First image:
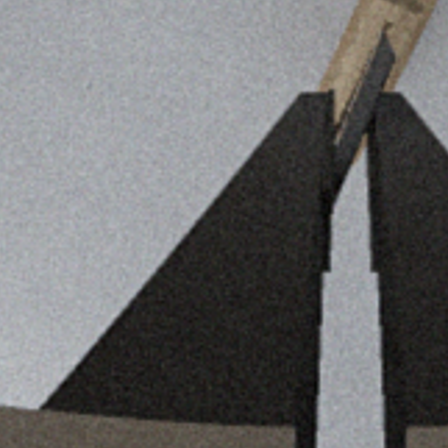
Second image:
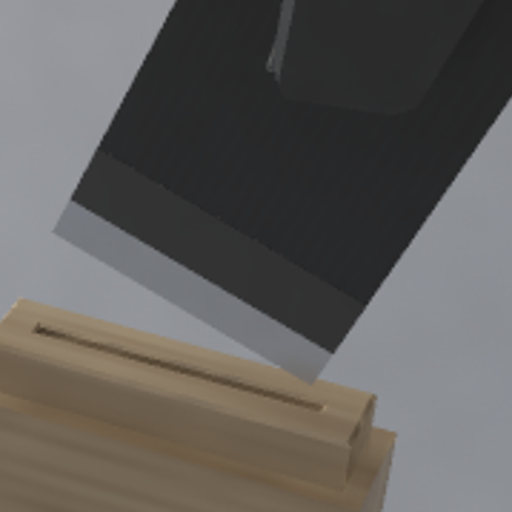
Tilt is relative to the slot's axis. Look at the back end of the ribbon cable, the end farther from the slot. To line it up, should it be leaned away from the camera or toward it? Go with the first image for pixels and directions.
Away

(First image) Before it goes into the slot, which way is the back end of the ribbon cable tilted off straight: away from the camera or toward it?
The back end is tilted 21° toward the camera.

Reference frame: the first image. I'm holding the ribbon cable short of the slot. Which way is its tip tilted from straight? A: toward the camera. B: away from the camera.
B

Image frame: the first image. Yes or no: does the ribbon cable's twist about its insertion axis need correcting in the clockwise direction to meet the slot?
Yes

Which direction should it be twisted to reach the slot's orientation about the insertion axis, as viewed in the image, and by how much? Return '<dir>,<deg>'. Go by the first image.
clockwise,3

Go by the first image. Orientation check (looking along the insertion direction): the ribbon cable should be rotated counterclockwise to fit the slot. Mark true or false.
False

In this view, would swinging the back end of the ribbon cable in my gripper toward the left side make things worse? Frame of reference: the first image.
No

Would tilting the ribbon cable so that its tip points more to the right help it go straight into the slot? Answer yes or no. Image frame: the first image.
yes

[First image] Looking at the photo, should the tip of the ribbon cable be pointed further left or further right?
It should be pointed further right.

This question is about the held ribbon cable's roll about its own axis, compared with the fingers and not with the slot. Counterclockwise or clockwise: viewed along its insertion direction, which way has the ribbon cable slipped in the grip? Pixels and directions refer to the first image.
It has slipped clockwise in the grip.

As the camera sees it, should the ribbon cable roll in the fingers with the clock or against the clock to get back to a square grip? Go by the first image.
against the clock

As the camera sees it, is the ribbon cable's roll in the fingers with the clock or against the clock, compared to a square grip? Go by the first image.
with the clock
